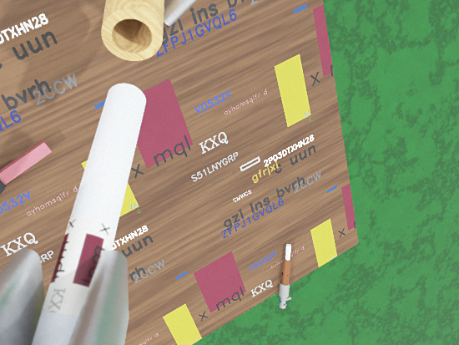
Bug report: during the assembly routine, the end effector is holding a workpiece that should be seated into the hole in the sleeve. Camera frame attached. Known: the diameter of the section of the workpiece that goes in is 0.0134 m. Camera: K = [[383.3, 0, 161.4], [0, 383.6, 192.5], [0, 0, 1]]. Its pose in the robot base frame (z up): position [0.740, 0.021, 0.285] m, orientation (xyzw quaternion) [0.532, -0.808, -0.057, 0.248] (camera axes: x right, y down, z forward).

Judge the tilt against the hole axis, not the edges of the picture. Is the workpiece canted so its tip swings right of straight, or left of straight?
Right
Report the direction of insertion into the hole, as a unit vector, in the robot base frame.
[0.49, -0.48, -0.73]
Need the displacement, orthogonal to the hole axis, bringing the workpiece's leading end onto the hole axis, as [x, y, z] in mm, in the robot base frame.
[3.9, -0.5, 3.0]
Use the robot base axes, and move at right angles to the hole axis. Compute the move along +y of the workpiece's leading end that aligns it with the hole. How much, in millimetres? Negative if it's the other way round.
-0.5
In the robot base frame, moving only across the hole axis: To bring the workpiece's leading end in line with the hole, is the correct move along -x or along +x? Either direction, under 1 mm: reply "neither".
+x
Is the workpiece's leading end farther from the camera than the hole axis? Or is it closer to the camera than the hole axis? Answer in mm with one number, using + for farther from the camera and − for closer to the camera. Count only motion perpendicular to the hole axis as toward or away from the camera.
+4.9
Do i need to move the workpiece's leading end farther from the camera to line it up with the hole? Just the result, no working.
no
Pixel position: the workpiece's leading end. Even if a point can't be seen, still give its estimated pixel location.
(127, 96)
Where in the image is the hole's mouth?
(132, 36)
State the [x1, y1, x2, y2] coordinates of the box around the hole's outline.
[111, 18, 152, 52]
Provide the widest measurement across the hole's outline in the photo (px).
41 px
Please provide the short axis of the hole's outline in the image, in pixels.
34 px
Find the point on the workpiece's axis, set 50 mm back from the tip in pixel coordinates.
(92, 226)
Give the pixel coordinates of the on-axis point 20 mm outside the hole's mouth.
(128, 75)
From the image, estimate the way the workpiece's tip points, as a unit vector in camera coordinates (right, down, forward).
[0.15, -0.86, 0.49]
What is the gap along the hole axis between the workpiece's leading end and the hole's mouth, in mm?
24.7 mm
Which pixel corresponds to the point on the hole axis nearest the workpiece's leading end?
(127, 85)
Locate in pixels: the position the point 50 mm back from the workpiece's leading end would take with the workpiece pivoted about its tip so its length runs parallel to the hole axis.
(114, 228)
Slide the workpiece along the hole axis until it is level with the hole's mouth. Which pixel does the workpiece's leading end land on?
(132, 47)
